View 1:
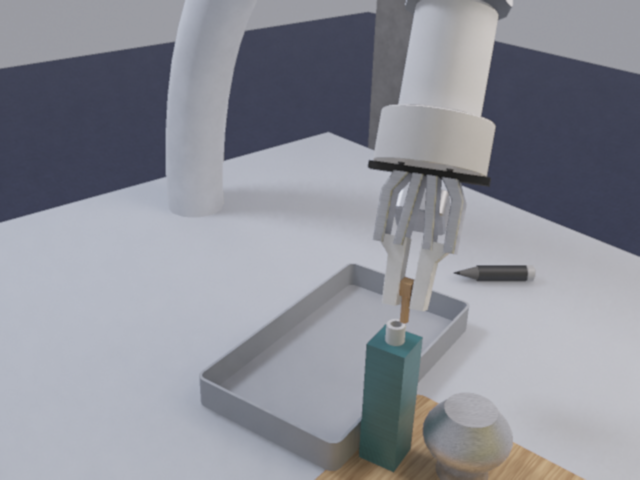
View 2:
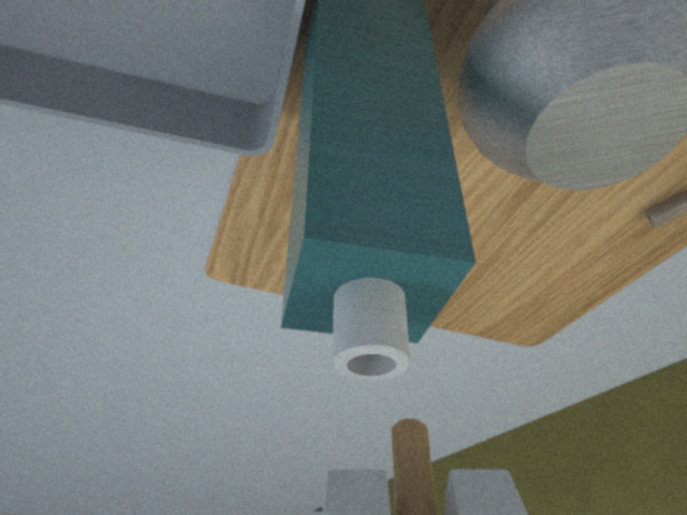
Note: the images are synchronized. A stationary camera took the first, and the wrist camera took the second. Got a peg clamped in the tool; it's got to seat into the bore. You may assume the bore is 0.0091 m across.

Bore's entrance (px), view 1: (396, 324)
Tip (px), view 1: (404, 322)
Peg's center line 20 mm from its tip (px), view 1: (406, 298)
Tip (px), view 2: (408, 422)
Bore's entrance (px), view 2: (371, 365)
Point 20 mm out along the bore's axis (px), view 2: (375, 480)
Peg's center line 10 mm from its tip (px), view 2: (413, 479)
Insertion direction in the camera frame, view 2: [0.00, -0.79, 0.61]
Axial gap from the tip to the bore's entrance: 8.0 mm
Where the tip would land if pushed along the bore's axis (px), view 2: (405, 382)
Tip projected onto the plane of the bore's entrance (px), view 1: (403, 331)
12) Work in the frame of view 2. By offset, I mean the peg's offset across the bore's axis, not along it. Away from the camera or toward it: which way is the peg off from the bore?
away
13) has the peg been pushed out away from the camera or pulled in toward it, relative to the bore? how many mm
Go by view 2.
pushed out away from the camera, 8.1 mm
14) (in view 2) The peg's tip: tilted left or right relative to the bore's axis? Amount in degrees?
0°
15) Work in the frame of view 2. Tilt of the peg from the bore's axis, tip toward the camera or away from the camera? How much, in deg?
0°
